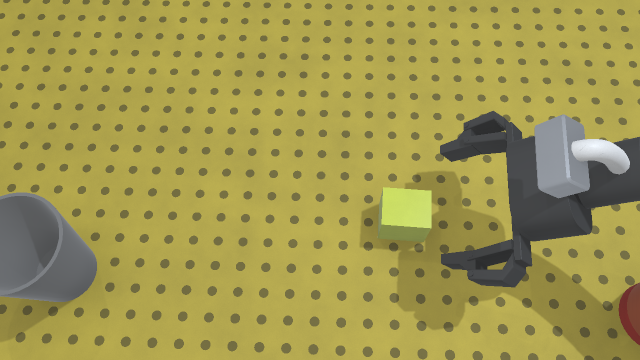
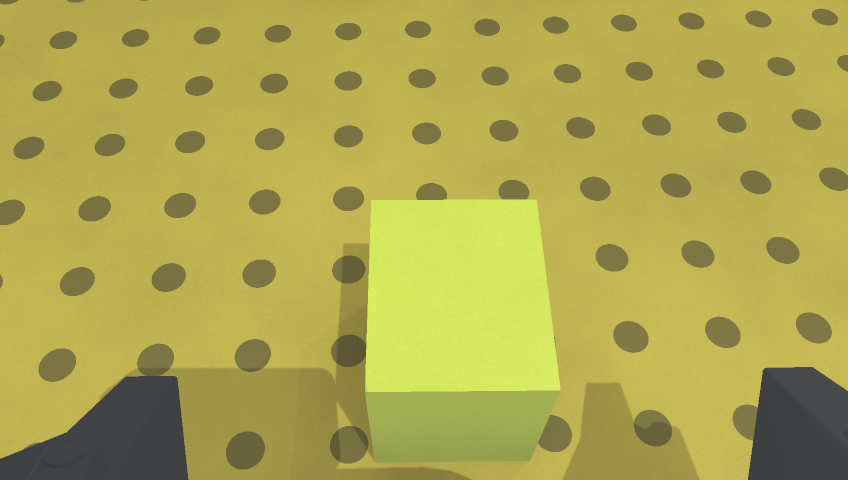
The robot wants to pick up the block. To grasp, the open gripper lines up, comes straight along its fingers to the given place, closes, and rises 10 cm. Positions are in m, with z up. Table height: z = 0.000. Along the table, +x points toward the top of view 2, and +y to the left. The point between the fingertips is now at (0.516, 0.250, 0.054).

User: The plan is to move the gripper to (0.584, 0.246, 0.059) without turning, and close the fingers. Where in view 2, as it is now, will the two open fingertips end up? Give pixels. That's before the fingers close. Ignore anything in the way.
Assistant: (255, 111) and (701, 109)

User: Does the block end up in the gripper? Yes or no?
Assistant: No
